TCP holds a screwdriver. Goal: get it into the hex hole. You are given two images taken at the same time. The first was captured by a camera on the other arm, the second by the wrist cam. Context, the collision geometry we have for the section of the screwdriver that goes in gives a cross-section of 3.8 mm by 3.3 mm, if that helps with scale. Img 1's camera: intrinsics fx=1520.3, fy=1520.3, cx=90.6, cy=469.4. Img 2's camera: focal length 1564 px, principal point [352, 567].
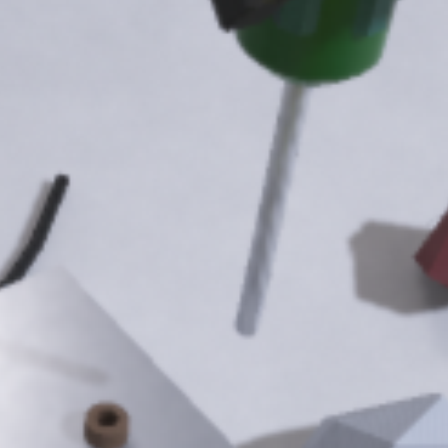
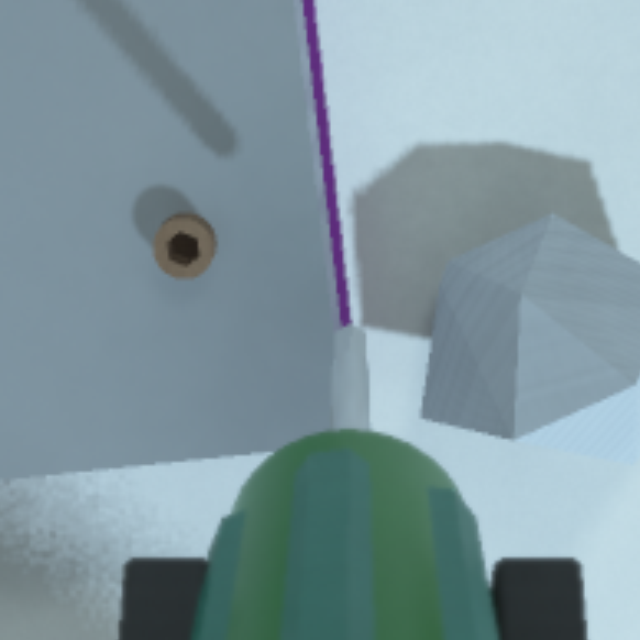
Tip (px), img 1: [246, 329]
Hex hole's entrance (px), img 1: [107, 418]
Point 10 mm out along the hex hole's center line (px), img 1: [109, 375]
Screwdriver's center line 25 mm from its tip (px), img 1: [272, 208]
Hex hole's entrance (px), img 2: [183, 249]
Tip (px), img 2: [350, 339]
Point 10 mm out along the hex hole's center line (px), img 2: [173, 266]
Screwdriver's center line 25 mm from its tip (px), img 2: [350, 416]
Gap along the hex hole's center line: 17.4 mm
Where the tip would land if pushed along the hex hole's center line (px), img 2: [352, 303]
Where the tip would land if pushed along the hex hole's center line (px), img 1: [234, 406]
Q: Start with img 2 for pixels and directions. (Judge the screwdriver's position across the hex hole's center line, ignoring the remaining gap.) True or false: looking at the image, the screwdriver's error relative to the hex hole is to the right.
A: True
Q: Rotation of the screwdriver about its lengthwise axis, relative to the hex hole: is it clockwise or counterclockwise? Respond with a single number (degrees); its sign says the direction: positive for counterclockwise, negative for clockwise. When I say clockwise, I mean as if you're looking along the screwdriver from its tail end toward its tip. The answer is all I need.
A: -6.5
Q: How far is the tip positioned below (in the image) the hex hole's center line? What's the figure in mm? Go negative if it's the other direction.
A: 6.5
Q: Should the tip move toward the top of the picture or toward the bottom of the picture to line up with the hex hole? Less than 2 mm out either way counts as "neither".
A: Up
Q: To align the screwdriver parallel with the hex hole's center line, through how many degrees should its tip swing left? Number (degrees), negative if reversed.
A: -0.7
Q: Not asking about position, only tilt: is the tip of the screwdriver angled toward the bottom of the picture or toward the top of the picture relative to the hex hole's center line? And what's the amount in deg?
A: 2.9° up
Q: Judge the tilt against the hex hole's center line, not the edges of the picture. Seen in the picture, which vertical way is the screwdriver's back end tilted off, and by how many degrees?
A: Down, 2.9°
